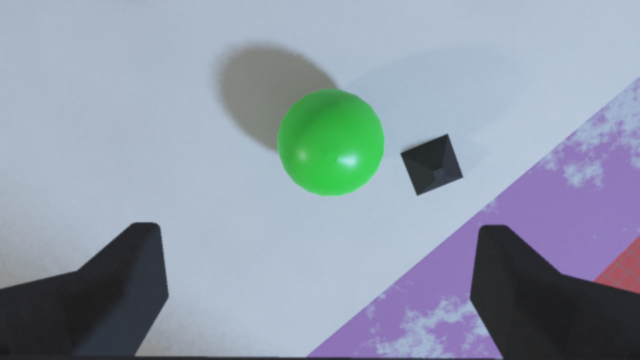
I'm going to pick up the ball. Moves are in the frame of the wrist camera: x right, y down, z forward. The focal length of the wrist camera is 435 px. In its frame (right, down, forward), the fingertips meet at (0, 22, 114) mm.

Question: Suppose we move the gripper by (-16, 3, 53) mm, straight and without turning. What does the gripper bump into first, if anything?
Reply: Nothing

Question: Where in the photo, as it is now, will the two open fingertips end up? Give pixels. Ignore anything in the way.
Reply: (172, 243) and (382, 245)

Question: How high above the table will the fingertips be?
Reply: 97 mm

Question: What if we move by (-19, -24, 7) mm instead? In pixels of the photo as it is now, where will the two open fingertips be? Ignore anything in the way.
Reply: (104, 171) and (396, 173)

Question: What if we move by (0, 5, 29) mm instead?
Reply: (196, 260) and (442, 262)
